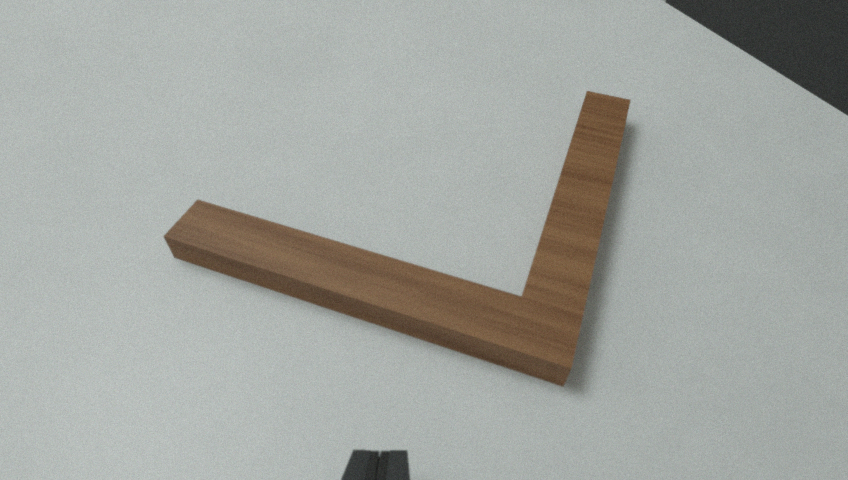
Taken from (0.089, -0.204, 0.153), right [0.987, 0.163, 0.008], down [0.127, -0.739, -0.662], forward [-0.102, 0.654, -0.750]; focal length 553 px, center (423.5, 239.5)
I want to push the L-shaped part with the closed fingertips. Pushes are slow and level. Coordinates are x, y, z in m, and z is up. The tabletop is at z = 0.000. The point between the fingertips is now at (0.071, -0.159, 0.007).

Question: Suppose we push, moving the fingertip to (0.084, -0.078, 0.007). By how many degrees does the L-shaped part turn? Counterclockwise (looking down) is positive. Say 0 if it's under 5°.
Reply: 0

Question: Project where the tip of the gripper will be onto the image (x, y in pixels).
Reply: (466, 248)

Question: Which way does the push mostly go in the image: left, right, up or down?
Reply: up

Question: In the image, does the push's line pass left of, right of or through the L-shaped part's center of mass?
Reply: Through it

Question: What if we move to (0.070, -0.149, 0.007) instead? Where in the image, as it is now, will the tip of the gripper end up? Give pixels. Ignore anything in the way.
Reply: (383, 440)

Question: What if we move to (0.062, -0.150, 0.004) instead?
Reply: (356, 443)

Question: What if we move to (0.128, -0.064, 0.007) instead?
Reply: (592, 233)
